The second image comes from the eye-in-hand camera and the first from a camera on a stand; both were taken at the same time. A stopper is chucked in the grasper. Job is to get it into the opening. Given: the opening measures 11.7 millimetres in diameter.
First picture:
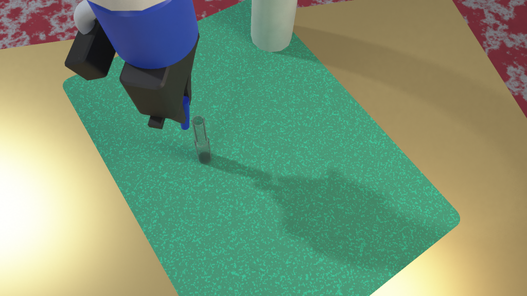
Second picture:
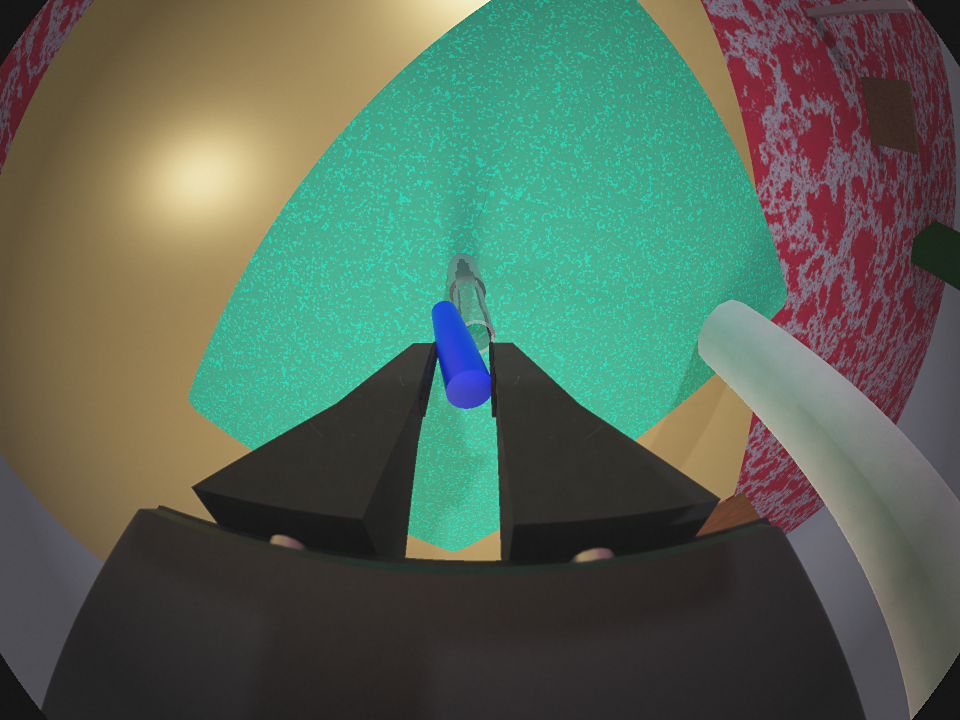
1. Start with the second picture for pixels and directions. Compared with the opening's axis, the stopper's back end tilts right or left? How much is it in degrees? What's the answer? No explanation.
Right, 7 degrees
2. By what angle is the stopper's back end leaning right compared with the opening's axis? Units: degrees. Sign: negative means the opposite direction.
7
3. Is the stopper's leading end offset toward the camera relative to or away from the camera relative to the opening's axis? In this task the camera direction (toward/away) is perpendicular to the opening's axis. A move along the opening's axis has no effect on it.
Toward
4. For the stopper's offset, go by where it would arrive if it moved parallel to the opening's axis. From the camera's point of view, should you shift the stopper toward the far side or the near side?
The far side
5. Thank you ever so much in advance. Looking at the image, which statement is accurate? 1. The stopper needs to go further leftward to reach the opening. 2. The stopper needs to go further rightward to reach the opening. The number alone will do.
2
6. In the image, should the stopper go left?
No
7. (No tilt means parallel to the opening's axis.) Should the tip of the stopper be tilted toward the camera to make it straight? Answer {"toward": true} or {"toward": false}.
{"toward": false}
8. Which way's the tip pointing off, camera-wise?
Toward the camera.
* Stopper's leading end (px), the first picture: (185, 126)
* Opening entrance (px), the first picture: (198, 120)
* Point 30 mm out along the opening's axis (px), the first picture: (195, 105)
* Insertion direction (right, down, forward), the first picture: [-0.06, 0.45, 0.89]
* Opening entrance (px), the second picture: (476, 337)
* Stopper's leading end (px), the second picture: (444, 312)
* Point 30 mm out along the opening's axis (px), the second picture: (484, 383)
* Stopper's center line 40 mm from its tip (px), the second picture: (466, 379)
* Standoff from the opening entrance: 1.9 mm
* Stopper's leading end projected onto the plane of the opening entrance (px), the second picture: (444, 310)
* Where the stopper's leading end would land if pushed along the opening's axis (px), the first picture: (185, 127)
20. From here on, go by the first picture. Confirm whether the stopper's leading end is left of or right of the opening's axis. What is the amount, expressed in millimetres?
Left, 15.1 mm
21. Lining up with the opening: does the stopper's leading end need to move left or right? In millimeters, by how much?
Right, 15.1 mm
